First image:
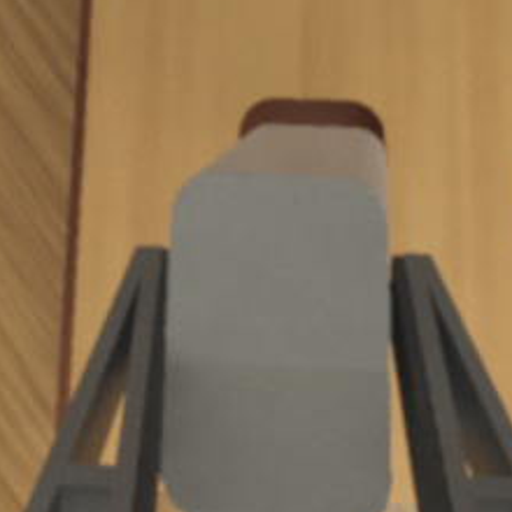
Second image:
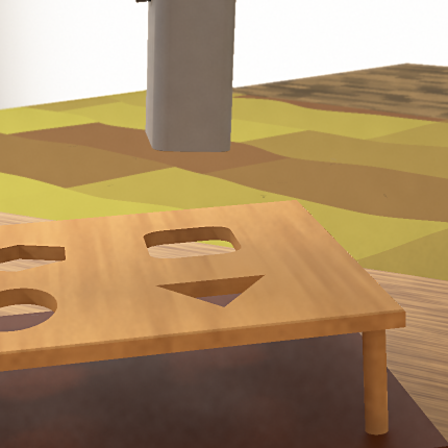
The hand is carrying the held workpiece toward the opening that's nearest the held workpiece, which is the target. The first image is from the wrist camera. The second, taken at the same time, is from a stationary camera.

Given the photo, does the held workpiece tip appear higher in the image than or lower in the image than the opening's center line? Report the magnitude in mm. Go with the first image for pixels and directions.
2 mm higher

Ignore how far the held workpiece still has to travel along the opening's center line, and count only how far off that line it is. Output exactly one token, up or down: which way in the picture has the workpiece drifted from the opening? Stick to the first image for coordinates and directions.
up

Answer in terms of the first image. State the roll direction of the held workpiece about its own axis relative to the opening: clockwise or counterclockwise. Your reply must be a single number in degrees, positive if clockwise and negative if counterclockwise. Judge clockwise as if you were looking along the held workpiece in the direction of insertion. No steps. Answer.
0.0

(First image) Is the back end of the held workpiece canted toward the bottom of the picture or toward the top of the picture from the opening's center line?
Up

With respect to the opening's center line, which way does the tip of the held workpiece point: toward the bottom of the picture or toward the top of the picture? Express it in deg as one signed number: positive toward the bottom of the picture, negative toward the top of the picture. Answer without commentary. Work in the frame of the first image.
3.3

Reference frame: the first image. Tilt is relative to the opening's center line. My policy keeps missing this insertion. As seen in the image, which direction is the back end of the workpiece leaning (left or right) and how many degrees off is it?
Left, 5.2 degrees

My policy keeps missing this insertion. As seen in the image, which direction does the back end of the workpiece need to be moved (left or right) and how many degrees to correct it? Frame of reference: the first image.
Right, 5.2 degrees
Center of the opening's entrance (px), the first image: [311, 203]
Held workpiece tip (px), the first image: [313, 235]
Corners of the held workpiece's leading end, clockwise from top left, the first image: [242, 123], [386, 129], [389, 357], [236, 346]
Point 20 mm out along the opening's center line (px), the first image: [315, 236]
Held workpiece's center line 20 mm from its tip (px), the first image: [301, 269]
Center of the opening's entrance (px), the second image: [191, 241]
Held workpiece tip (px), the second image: [187, 140]
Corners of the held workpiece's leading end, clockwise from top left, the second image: [144, 129], [217, 130], [232, 152], [153, 151]
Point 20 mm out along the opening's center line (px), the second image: [185, 164]
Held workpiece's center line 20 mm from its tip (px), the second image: [189, 60]
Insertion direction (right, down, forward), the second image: [0.04, 0.96, 0.28]
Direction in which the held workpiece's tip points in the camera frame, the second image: [-0.06, 0.95, 0.31]
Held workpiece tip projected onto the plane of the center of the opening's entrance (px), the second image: [194, 242]
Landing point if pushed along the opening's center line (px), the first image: [308, 192]
